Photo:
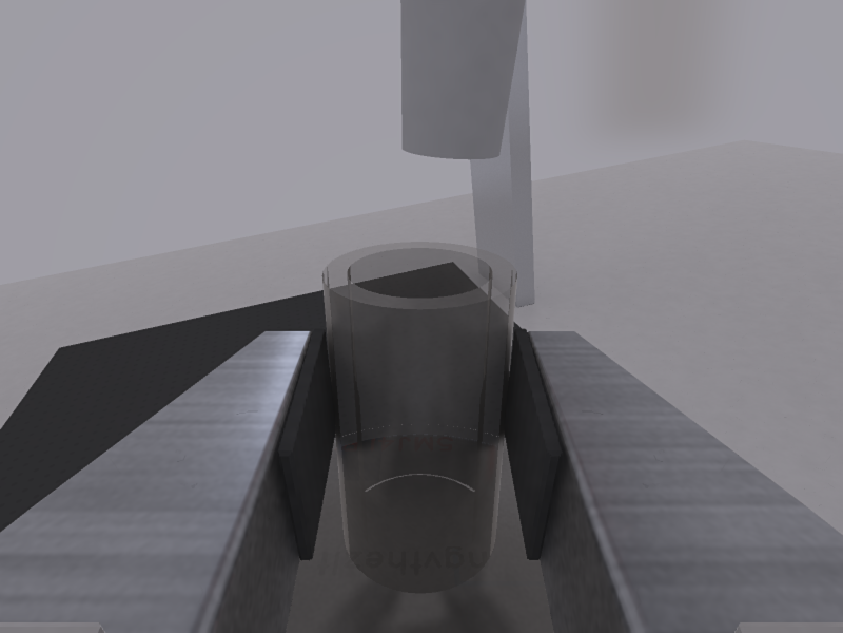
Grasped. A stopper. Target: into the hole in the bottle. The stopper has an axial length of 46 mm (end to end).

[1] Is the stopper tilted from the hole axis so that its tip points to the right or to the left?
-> Left
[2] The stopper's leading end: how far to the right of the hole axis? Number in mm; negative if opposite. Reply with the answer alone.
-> +4
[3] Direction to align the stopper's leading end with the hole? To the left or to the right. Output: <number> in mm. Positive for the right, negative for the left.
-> -4
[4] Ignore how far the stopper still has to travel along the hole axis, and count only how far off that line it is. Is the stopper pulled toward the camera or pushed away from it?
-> pushed
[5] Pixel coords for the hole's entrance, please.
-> [419, 270]
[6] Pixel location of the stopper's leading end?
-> [450, 151]
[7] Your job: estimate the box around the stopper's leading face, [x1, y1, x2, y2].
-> [402, 143, 499, 159]
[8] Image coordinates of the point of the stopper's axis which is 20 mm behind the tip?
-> [461, 11]
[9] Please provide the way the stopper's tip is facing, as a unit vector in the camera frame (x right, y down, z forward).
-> [-0.06, 0.90, 0.44]
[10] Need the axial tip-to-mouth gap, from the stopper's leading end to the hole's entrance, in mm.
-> 12 mm
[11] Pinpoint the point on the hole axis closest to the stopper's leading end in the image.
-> [419, 179]
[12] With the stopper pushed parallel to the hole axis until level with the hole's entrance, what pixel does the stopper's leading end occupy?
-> [449, 220]
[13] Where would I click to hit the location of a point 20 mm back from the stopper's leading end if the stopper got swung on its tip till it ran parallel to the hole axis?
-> [454, 10]
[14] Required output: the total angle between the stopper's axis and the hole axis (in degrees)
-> 3 deg
